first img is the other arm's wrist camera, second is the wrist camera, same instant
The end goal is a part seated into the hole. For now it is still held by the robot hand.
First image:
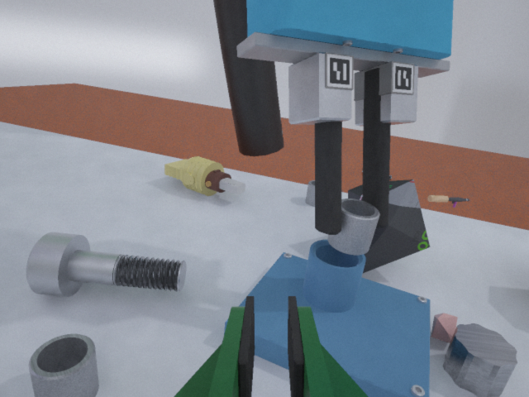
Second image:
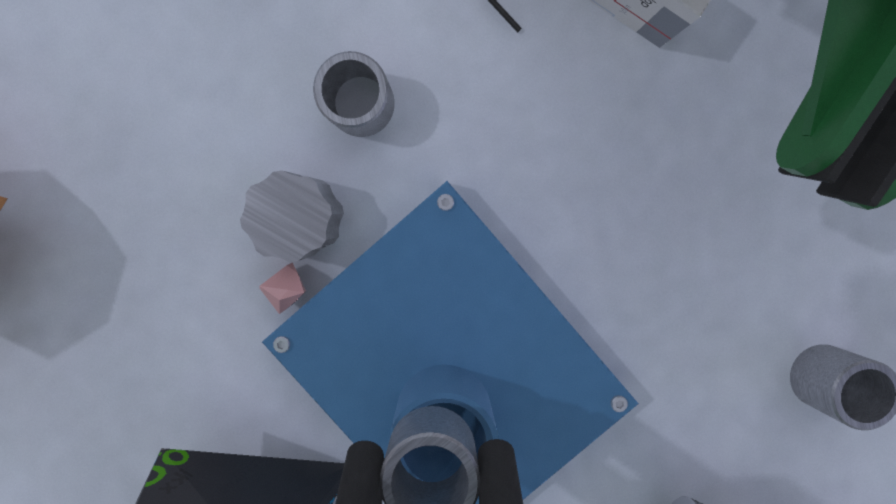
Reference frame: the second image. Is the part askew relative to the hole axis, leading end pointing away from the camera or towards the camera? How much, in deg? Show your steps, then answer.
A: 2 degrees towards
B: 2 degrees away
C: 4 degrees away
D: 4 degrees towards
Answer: If it were straight, the part would be seen about 24° from end-on
It's seen about 20° from end-on
Its back end leans 24 - 20 = 4° towards the camera, so its leading end points away from the camera
Final answer: C
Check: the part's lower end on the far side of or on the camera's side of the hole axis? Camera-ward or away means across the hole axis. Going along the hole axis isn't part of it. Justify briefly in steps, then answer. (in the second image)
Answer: The second image: leading end at (431, 449), hole at (443, 447)
The first image: leading end at (348, 242), hole at (337, 253)
Let g be the gap along the axis, d the offset away from the second image's camera, and s the offset to the right in the second image
s ≈ -3.6 mm
In the second image it looks 0.5 mm out along the axis: 0.4 g + 0.92 d + 0.02 s = 0.5
In the first image it looks 7.6 mm out along the axis: 0.87 g + 0.37 d - 0.31 s = 7.6
Solving: g = 8.8 mm, d = -3.2 mm
Final answer: camera's side
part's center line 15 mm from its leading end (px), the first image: (354, 221)
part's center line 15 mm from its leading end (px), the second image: (430, 469)
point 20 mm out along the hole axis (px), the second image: (443, 478)
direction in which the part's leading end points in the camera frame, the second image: [-0.01, -0.01, 1.00]
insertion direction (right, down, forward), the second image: [-0.01, -0.07, 1.00]
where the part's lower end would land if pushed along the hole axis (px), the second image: (432, 437)
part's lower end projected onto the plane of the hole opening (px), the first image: (345, 255)
